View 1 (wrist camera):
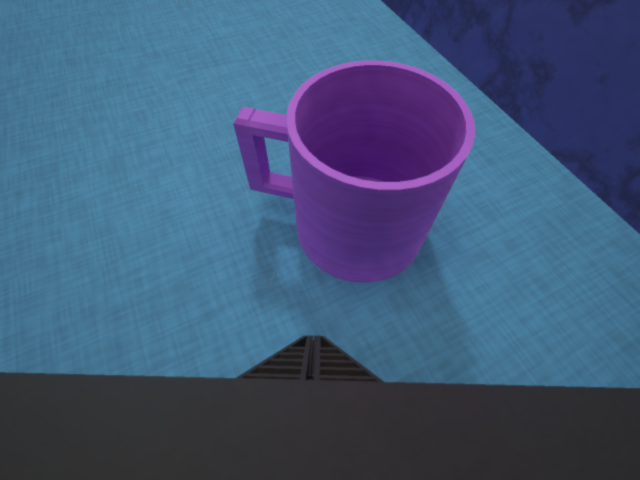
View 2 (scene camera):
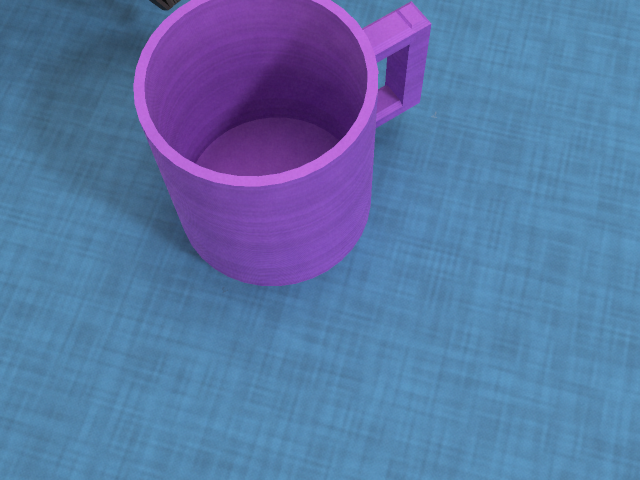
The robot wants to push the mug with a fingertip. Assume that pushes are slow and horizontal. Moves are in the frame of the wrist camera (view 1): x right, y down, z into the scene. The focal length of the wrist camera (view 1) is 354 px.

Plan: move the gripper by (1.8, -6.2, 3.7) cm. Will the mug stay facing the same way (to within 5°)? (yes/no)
yes

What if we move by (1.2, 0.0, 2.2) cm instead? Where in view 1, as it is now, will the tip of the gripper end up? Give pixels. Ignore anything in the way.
(338, 329)

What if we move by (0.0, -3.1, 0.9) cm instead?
(314, 268)

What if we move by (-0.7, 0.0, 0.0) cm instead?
(296, 341)

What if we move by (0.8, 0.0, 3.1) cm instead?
(330, 324)

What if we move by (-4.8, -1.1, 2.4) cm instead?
(218, 307)

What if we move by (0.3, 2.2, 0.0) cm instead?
(320, 393)

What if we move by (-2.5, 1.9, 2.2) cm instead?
(264, 368)
